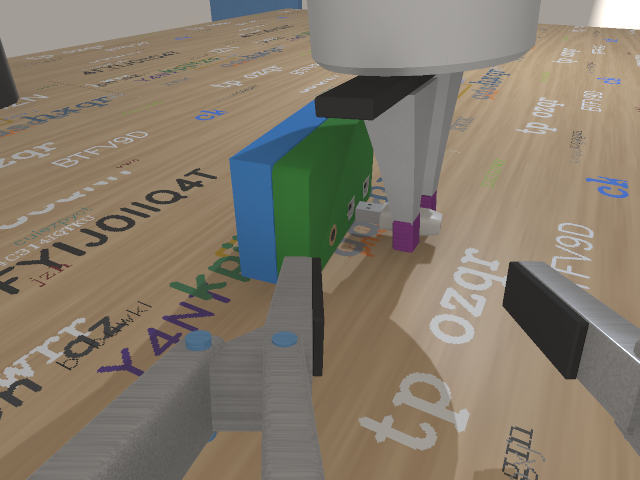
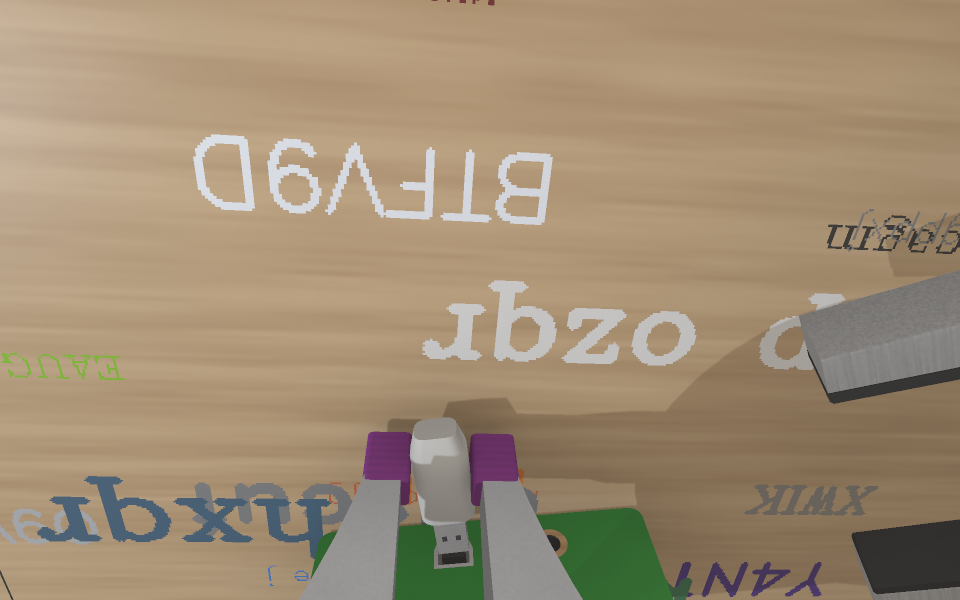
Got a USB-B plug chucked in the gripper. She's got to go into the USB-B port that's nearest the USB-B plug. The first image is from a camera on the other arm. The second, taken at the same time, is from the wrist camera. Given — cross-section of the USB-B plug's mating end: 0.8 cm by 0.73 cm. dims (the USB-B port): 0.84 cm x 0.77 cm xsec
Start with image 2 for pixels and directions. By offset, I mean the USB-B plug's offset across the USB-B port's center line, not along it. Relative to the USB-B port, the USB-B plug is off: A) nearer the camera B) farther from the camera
B
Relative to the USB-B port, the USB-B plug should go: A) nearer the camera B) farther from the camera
A
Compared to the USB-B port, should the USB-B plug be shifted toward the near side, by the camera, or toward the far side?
Toward the near side, 0.6 mm.
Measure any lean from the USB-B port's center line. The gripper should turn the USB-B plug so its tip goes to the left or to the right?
So the tip goes to the left.
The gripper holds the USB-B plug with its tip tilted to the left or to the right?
The tip is tilted to the right.
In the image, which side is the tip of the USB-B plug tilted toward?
Right
